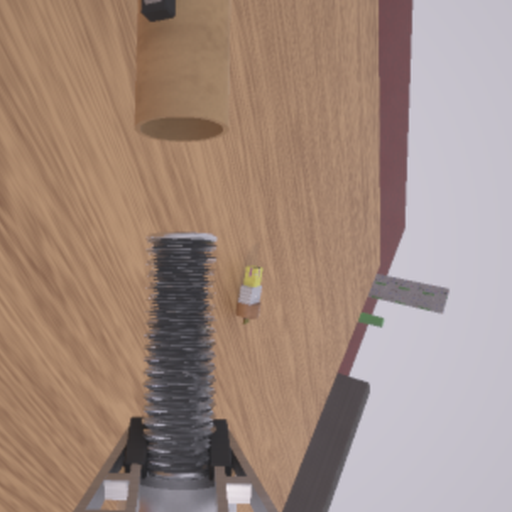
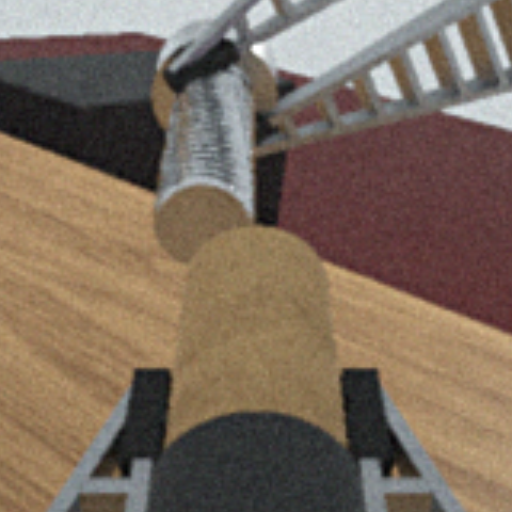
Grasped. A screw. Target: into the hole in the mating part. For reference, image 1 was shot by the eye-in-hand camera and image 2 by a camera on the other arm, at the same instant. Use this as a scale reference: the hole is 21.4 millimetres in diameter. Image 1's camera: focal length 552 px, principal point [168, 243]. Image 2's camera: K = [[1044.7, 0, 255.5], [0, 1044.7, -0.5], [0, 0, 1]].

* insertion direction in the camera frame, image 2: [0.00, 0.32, -0.95]
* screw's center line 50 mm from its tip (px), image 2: [212, 116]
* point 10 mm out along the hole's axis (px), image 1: [180, 168]
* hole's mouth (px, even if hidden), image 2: [256, 290]
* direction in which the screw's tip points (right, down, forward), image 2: [0.00, 0.32, -0.95]
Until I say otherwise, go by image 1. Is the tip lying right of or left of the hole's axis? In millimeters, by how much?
right, 0.6 mm
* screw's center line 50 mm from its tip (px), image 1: [178, 423]
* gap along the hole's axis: 26.2 mm
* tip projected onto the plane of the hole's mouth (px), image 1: [183, 140]
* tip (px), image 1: [182, 235]
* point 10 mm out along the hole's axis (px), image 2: [256, 256]
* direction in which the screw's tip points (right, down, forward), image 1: [0.02, -1.00, 0.08]
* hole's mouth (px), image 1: [181, 129]
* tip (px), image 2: [202, 226]
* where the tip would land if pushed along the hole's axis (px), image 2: [195, 308]
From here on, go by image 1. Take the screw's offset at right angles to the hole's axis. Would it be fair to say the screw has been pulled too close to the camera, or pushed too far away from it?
pushed
